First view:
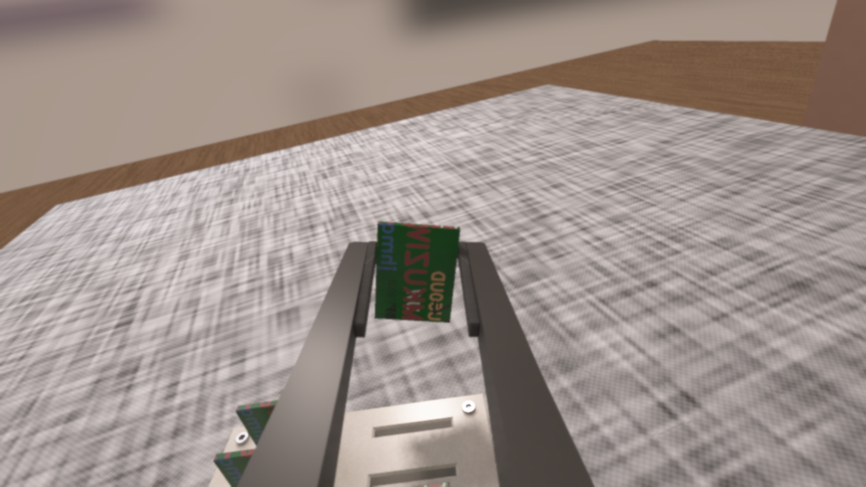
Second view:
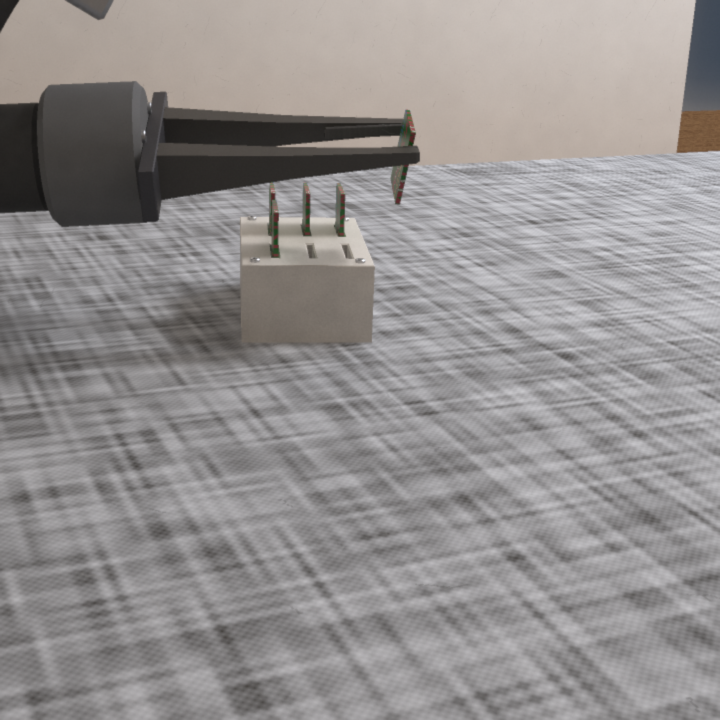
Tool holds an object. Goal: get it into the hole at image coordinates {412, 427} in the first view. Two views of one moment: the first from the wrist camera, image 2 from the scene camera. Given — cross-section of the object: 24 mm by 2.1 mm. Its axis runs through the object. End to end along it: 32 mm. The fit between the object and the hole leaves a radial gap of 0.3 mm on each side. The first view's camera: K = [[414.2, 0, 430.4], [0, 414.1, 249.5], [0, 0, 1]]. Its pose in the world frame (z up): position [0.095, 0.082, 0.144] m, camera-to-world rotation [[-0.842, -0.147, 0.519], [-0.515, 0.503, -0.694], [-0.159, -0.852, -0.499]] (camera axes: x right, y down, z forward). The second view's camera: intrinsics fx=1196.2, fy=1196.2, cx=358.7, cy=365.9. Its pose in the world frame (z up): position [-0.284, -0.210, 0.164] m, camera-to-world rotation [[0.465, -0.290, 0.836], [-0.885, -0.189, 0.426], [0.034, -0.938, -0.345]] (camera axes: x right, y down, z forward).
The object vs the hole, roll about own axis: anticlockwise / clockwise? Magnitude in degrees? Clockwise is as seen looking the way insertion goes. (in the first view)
1 degree clockwise

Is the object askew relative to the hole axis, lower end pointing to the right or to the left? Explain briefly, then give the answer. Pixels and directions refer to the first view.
Lower end at [412, 319]
30 mm back along its center line: [418, 231]
If it were straight, that would be at [393, 238]
The difference has a component of 27.0 px to the right
At about 3.48 px/mm, that's 27.0 / 3.48 = 7.8 mm
Its upper end leans asin(7.8 / 30) = 15° that way, so its lower end points to the left
Answer: left

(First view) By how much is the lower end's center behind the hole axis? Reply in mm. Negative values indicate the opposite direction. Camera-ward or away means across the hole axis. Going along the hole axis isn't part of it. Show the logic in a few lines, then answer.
The first view: lower end at [412, 319], hole at [412, 427]
The second view: lower end at [395, 191], hole at [346, 250]
Let g be the gap along the axis, d the offset away from the first view's camera, and s the offset to the right in the first view
s ≈ 8.4 mm
In the first view it looks 30.3 mm out along the axis: 0.62 g + 0.79 d - 0.04 s = 30.3
In the second view it looks 25.4 mm out along the axis: 0.97 g + 0.07 d - 0.24 s = 25.4
Solving: g = 27.0 mm, d = 17.6 mm
Answer: 17.6

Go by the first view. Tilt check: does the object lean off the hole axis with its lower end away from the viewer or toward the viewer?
toward

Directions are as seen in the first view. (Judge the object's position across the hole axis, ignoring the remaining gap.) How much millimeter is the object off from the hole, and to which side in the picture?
8.4 mm to the right

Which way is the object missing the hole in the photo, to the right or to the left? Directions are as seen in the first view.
It's missing it to the right.

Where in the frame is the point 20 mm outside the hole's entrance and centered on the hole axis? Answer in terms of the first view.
[400, 383]

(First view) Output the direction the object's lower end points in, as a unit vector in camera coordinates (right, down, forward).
[-0.08, 0.92, 0.38]

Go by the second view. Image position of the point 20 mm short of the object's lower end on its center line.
[404, 148]

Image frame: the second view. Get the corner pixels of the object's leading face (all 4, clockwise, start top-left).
[390, 179], [395, 179], [400, 204], [395, 204]

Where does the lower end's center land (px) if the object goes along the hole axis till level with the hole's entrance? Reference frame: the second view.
[392, 254]

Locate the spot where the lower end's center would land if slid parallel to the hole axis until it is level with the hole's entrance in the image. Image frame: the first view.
[426, 378]
